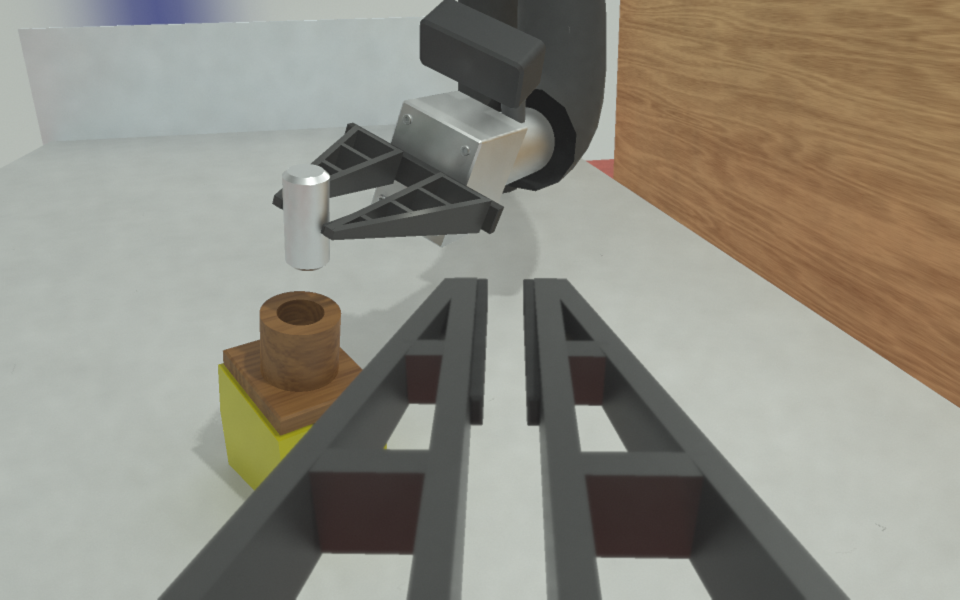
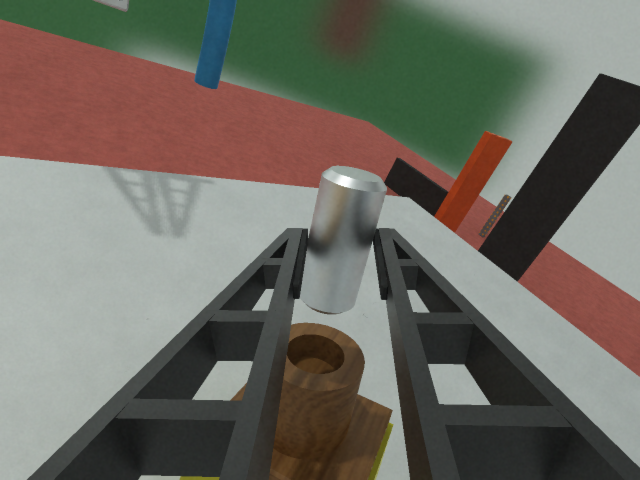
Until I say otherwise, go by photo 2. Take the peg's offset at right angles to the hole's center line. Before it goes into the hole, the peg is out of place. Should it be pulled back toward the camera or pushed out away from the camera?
Pushed out

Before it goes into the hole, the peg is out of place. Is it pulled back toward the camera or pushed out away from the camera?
Pulled back

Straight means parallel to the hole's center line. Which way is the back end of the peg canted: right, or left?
It's canted right.

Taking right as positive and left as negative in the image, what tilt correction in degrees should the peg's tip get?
2°

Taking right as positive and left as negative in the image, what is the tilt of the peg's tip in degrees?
-2°
